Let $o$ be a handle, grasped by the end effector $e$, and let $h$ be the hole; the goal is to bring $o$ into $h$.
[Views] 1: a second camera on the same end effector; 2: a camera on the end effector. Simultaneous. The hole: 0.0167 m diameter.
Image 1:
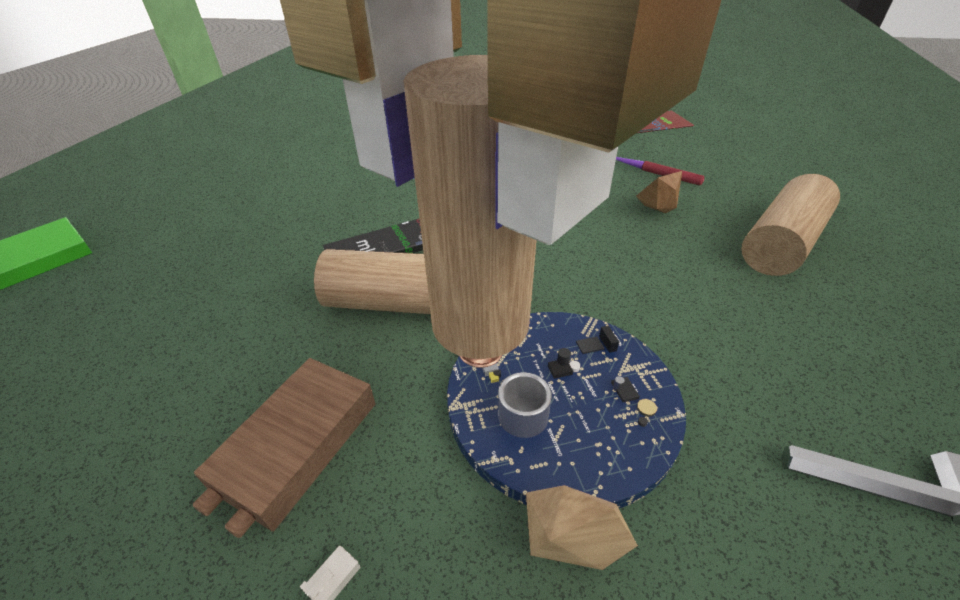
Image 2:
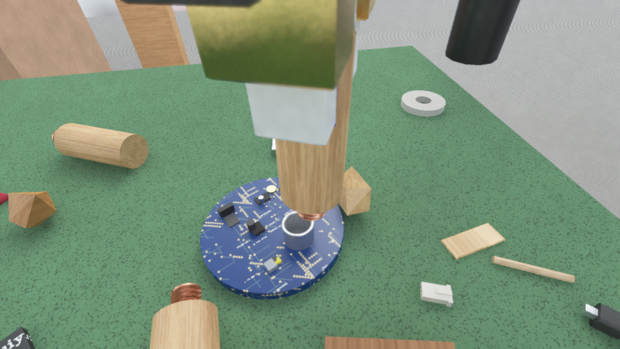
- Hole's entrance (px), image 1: [524, 392]
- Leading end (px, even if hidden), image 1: [480, 350]
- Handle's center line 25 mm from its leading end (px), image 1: [480, 297]
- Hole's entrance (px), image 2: [297, 222]
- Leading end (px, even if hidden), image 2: [311, 210]
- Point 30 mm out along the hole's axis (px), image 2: [294, 188]
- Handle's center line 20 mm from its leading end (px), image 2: [311, 182]
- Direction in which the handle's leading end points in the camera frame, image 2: [0.01, 0.75, 0.66]
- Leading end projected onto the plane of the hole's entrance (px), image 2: [312, 240]
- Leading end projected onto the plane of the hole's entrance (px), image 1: [482, 399]
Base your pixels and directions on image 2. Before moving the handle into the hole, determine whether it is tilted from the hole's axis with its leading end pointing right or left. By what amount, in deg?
1.5° left
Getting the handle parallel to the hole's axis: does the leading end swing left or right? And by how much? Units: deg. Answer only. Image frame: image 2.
1.5° right
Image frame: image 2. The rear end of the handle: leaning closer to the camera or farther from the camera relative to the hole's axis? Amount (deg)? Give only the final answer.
0.9° farther
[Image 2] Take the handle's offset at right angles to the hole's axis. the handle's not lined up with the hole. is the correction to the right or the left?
to the left
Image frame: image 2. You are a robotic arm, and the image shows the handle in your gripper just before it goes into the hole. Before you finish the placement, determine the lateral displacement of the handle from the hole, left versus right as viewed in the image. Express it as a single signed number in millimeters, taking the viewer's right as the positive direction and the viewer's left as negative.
+8.4 mm
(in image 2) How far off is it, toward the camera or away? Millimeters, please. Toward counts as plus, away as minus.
+14.6 mm
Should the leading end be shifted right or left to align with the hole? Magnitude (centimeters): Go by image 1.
1.63 cm right
